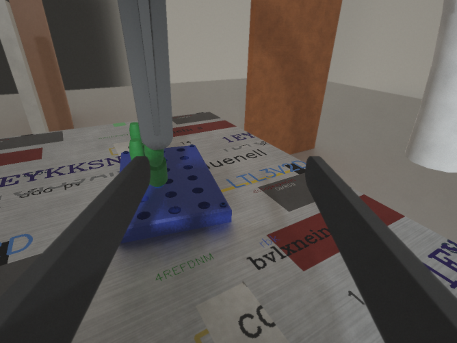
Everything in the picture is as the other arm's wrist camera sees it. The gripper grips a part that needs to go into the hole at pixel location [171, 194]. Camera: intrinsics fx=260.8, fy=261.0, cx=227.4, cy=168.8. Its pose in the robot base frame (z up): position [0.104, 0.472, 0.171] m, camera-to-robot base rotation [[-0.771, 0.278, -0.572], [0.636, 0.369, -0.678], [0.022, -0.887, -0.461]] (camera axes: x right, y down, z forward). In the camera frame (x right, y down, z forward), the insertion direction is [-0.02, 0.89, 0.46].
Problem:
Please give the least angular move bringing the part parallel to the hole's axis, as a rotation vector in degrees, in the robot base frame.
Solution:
[28, -12, 0]

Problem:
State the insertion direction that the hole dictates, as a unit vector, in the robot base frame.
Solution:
[0.00, 0.00, -1.00]

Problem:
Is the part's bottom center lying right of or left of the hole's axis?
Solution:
Left

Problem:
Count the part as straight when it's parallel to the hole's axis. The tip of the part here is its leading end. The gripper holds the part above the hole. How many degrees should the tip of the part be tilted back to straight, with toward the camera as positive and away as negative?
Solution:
+30°

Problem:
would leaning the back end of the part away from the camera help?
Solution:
yes

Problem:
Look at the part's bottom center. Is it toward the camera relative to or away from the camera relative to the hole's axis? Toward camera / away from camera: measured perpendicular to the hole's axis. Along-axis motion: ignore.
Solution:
Toward
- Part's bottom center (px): (158, 183)
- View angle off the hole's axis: 58 degrees
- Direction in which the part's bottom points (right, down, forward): [-0.16, 0.54, 0.83]
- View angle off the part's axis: 30 degrees
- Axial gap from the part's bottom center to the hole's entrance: 23.3 mm
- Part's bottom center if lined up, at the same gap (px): (168, 169)
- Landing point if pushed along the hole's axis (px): (161, 209)
